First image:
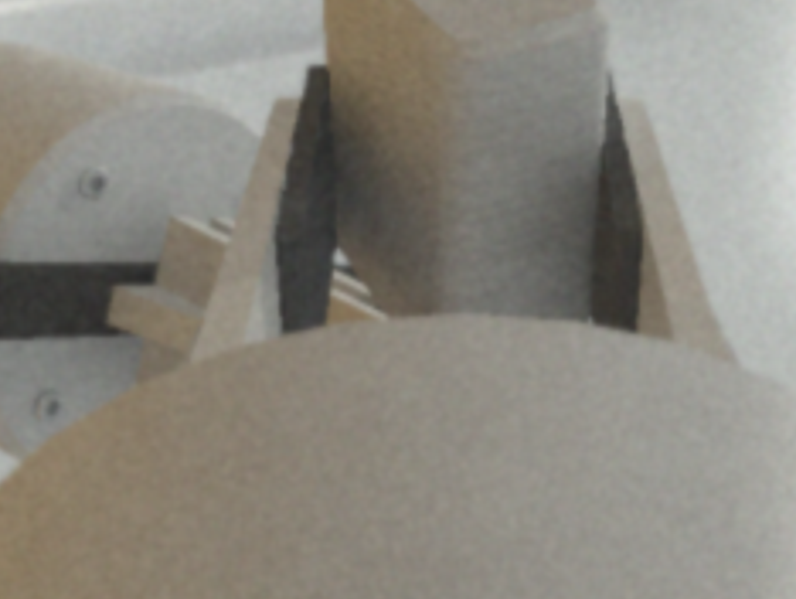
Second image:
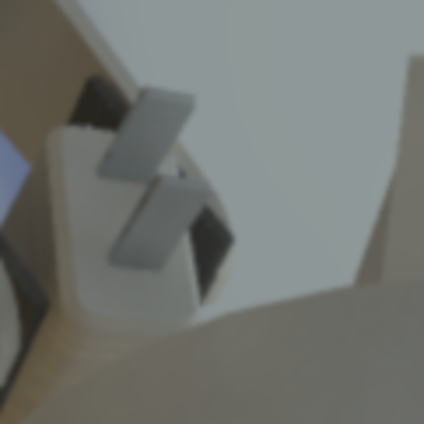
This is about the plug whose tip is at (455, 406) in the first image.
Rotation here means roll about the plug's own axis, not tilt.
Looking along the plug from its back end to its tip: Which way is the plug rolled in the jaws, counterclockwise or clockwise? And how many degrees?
Counterclockwise, 27°
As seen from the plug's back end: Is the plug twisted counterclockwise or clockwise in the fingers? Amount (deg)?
Counterclockwise, 27°
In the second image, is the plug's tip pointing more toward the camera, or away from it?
Toward
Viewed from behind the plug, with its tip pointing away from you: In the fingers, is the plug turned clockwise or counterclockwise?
Counterclockwise
